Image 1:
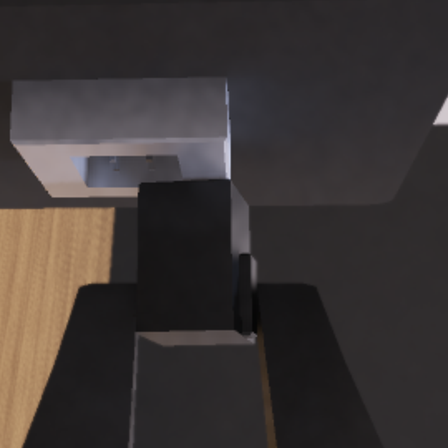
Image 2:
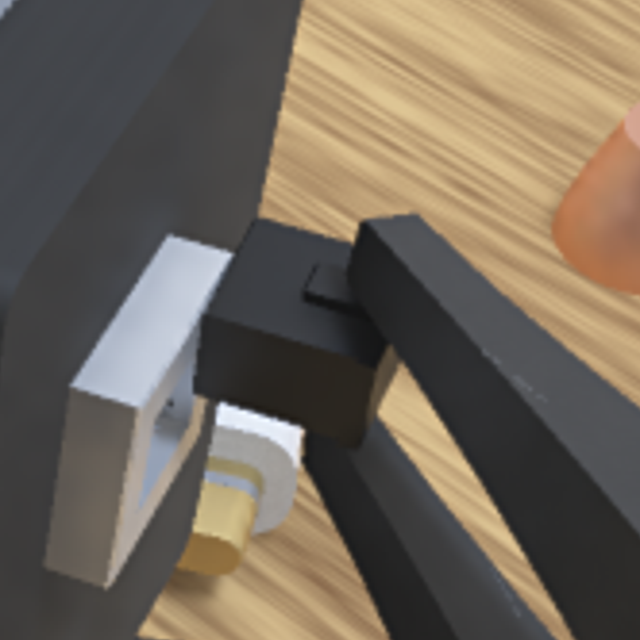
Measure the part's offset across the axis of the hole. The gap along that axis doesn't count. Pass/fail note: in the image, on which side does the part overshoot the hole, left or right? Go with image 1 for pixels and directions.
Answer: Right

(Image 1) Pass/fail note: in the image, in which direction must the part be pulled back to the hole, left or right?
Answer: Left

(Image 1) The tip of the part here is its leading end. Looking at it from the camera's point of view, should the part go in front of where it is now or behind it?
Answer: front

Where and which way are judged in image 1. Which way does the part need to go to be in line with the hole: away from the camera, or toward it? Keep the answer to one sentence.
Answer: It needs to go toward the camera.

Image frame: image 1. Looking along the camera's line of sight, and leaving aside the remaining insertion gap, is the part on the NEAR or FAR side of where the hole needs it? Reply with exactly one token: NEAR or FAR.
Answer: FAR
